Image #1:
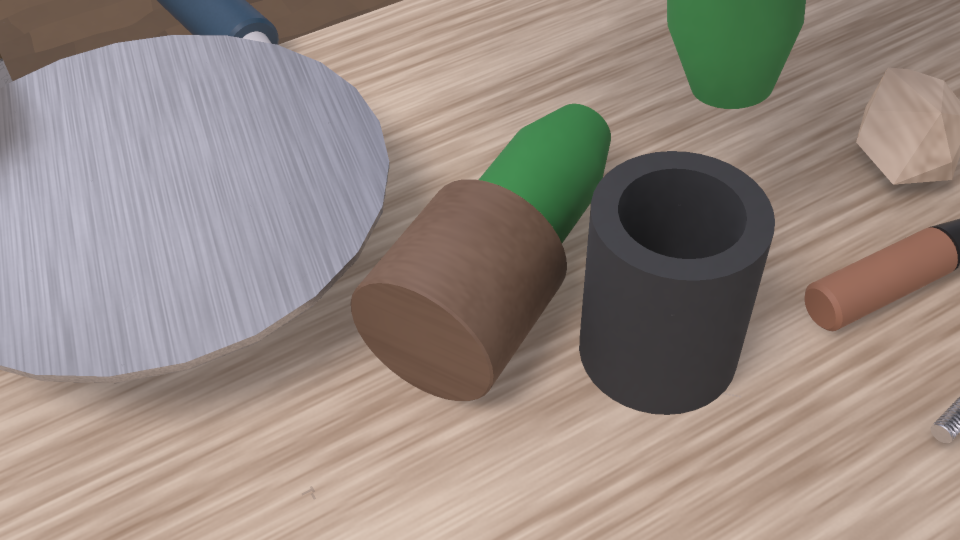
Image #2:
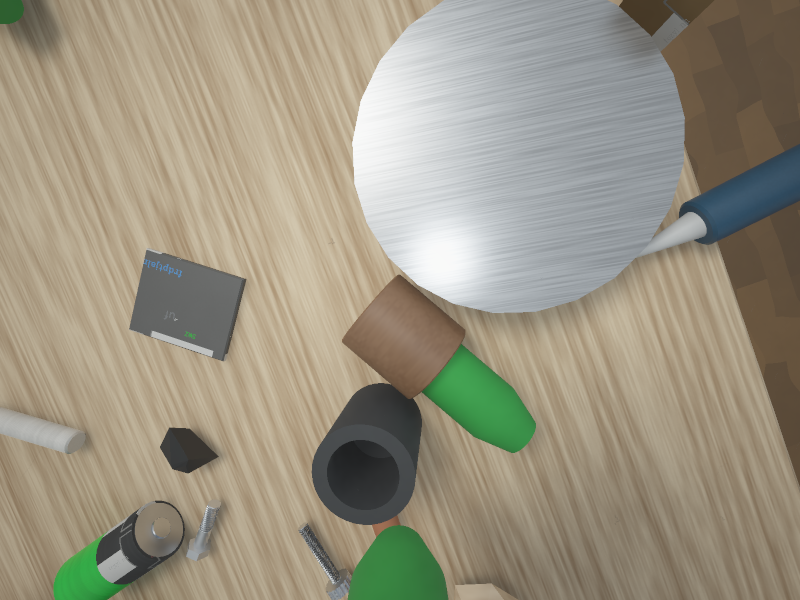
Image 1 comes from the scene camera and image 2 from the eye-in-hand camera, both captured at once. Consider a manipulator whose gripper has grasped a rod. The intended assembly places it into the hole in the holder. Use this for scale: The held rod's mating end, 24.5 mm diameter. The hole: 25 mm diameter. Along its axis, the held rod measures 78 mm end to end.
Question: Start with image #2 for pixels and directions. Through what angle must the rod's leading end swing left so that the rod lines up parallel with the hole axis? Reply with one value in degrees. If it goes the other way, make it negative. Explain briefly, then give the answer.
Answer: Leading end at [398, 551]
10 mm back along its center line: [398, 576]
If it were straight, that would be at [394, 579]
The difference has a component of 2.9 px right
At about 3.8 px/mm, that's 2.9 / 3.8 = 0.8 mm
Its rear end leans asin(0.8 / 10) = 5° that way, so its leading end points left
Answer: -5
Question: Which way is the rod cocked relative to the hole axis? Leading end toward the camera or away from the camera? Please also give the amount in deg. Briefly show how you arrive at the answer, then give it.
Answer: If it were straight, the rod would be seen about 39° from end-on
It's seen about 33° from end-on
Its rear end leans 39 - 33 = 6° toward the camera, so its leading end points away from the camera
Answer: away, 6 deg
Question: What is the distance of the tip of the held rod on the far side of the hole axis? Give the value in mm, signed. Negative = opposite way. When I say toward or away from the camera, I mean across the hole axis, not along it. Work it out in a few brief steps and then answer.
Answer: Image #2: leading end at [398, 551], hole at [362, 475]
Image #1: leading end at [731, 85], hole at [682, 212]
Let g be the gap along the axis, d the offset away from image #2's camera, and s the offset to the right in image #2
s ≈ 16.7 mm
In image #2 it looks 15.2 mm out along the axis: 0.53 g + 0.84 d - 0.09 s = 15.2
In image #1 it looks 25.6 mm out along the axis: 0.72 g + 0.13 d + 0.69 s = 25.6
Solving: g = 18.0 mm, d = 8.5 mm
Answer: 8.5
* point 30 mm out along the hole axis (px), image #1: [703, 90]
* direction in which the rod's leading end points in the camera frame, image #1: [0.13, 0.72, 0.68]
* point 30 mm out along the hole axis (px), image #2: [339, 538]
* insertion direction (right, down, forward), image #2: [0.10, -0.09, 0.99]
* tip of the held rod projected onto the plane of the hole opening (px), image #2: [404, 511]
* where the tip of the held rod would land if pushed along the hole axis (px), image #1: [717, 155]
